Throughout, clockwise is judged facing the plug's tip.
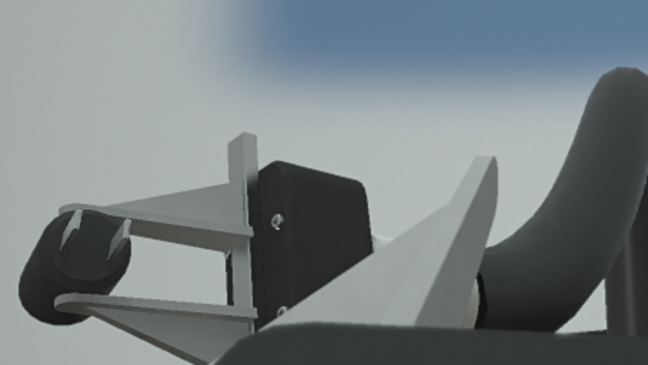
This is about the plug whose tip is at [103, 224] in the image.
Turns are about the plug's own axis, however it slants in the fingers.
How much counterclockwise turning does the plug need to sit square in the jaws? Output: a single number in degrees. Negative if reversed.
+8
